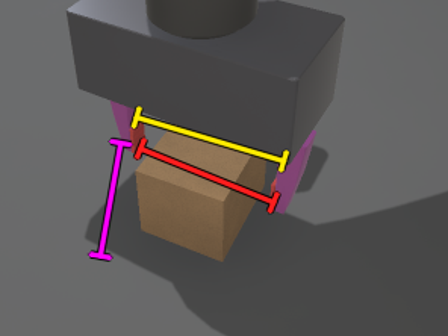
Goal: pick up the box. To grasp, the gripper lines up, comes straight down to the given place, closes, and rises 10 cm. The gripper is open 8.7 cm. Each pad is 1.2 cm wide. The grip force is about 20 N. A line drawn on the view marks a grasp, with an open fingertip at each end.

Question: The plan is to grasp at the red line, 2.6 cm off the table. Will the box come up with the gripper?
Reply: Yes.
